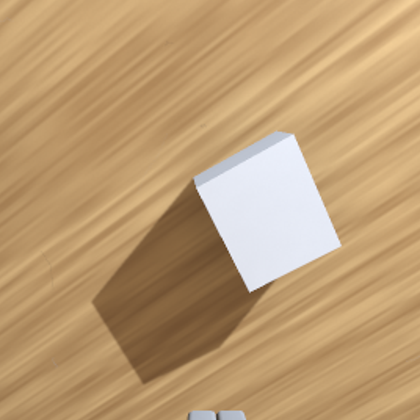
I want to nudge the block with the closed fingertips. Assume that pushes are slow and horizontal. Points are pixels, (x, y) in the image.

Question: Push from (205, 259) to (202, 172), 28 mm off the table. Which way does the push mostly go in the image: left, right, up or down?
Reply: up

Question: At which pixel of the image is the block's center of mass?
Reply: (263, 209)

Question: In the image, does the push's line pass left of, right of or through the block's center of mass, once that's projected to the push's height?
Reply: Left of it

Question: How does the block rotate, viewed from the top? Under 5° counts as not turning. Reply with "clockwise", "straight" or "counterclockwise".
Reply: clockwise
